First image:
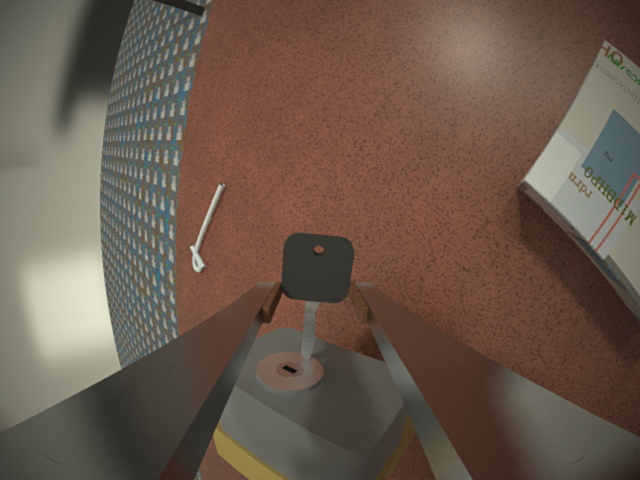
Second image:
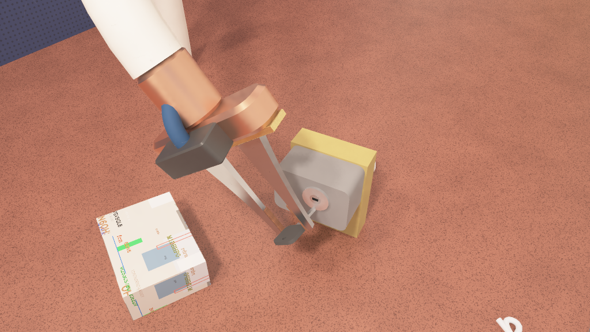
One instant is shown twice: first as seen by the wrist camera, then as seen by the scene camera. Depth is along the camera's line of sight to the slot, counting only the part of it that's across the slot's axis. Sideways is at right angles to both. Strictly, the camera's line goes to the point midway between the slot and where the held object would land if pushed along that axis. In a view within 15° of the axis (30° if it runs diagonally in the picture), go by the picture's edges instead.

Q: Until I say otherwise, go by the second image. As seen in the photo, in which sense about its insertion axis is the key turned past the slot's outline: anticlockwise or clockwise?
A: anticlockwise

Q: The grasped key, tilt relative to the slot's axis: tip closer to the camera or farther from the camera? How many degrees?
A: 1° farther

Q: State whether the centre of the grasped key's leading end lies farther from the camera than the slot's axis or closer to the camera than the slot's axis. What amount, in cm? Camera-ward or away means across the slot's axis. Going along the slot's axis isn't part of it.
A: 1.11 cm farther

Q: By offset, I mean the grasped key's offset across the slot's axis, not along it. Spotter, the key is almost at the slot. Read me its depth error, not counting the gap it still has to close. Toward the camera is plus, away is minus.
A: -11.1 mm
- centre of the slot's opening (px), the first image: (289, 369)
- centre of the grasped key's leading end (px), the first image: (307, 357)
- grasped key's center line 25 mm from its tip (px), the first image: (312, 311)
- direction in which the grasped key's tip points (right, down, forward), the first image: [-0.10, 0.94, 0.32]
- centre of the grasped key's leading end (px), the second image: (314, 207)
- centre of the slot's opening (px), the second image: (315, 199)
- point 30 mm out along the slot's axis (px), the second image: (301, 219)
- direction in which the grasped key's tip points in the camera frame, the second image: [0.55, -0.51, 0.66]
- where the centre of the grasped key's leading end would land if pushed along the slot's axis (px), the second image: (314, 207)
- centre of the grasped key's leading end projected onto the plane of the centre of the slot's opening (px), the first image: (307, 358)
